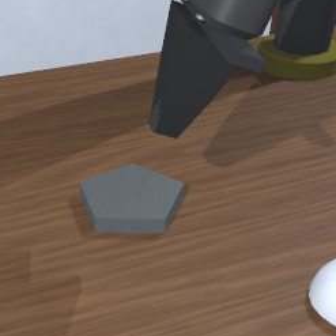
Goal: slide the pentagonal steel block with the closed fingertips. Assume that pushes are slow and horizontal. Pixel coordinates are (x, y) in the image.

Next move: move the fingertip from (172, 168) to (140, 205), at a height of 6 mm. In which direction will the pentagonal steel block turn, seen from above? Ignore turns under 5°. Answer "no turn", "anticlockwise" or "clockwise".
clockwise
